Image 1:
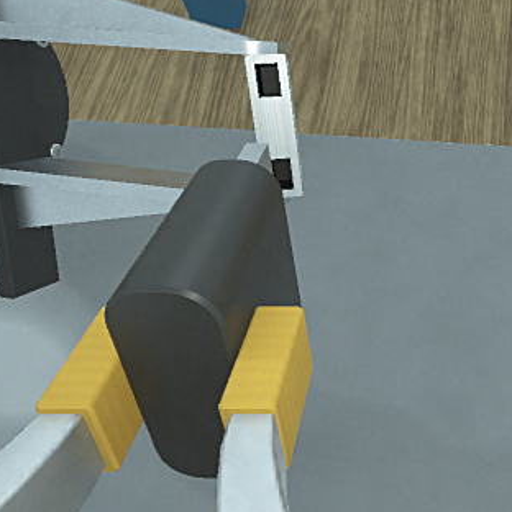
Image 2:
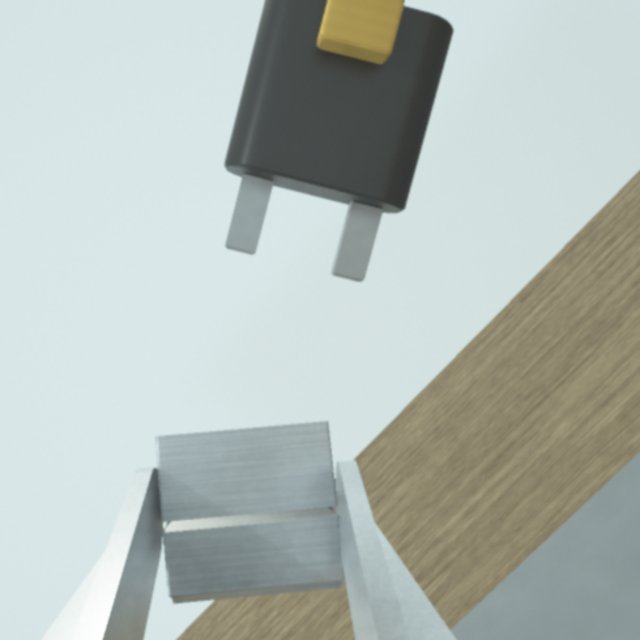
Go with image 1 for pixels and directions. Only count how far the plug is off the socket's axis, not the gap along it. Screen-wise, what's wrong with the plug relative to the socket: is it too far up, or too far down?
It's too far down on the screen.
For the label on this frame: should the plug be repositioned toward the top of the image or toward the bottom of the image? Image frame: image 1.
Top
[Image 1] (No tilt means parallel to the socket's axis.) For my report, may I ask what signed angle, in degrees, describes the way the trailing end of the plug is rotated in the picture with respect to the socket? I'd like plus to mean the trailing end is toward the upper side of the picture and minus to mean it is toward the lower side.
-20°
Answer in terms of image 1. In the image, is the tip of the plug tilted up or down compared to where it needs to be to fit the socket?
up
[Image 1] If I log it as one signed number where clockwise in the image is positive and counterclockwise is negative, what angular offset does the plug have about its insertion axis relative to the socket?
2°
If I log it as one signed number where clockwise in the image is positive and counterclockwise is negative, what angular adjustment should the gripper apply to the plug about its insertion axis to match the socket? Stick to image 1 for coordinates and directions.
-2°
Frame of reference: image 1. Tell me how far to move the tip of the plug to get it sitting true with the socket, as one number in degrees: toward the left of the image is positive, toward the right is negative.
11°
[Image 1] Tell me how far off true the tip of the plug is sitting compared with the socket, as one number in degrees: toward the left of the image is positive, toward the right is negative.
-11°
